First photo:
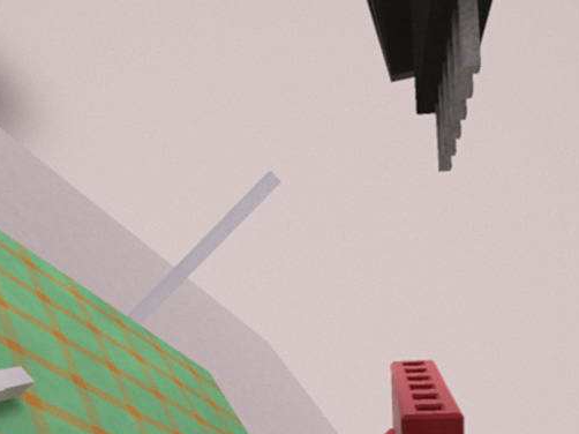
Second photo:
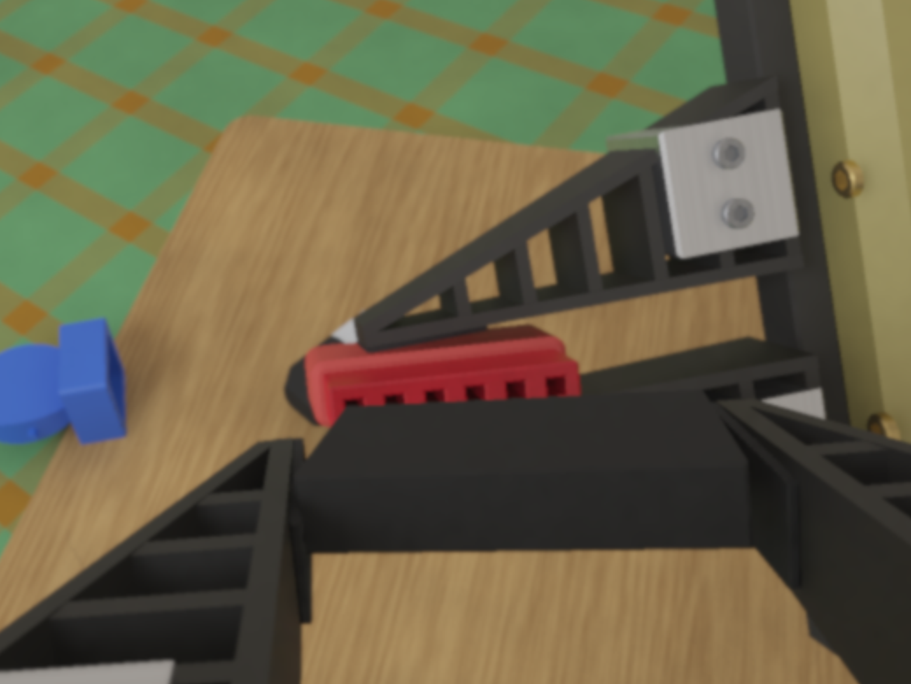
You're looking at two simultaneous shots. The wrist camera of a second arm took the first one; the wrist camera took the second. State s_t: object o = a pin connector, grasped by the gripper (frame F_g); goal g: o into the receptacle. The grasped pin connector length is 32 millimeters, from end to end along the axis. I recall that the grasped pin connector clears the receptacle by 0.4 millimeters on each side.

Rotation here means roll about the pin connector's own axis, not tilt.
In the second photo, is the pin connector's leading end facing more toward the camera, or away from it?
away

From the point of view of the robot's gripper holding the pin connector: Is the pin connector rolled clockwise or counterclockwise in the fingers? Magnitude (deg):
0°
